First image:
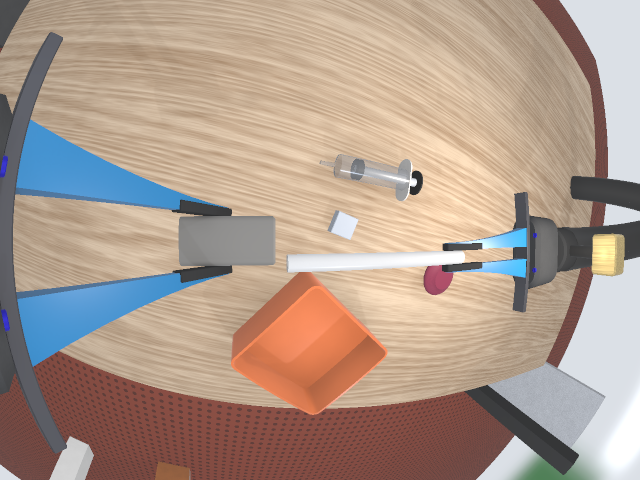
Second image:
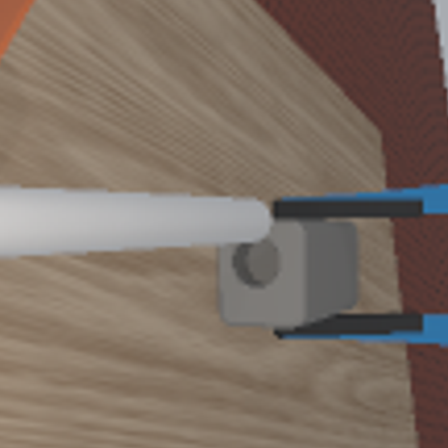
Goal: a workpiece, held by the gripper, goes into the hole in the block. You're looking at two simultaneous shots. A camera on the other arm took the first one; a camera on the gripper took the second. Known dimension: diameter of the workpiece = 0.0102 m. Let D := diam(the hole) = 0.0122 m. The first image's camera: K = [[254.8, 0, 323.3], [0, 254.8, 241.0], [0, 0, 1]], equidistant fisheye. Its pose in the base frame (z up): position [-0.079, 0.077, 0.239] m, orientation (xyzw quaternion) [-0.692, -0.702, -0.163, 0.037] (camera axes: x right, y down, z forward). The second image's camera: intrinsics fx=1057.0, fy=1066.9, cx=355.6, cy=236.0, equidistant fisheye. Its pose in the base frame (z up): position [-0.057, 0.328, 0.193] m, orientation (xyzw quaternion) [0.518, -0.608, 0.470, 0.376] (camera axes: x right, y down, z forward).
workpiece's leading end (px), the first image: (287, 263)
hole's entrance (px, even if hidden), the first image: (274, 245)
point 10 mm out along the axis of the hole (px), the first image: (291, 245)
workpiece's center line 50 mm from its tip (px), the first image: (369, 261)
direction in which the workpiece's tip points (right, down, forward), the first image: [-0.97, 0.00, -0.26]
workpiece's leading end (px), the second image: (251, 220)
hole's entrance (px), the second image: (255, 262)
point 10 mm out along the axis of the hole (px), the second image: (240, 263)
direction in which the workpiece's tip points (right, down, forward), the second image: [0.25, -0.02, 0.97]
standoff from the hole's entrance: 7.2 mm
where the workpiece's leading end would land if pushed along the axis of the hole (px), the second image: (261, 220)
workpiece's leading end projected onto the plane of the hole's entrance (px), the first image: (274, 263)
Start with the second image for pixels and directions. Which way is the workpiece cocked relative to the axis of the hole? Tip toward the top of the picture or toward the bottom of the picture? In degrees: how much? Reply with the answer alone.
0 degrees
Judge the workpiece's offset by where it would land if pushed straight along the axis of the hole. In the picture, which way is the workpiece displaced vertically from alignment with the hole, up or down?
Up
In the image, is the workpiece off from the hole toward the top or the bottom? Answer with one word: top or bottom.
top
